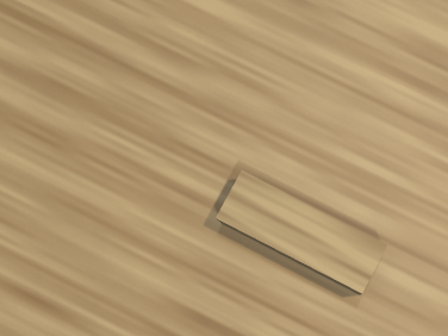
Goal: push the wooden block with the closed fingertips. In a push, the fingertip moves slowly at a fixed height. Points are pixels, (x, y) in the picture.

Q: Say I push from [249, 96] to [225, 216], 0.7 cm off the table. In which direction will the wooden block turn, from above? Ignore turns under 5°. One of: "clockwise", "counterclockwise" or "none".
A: counterclockwise
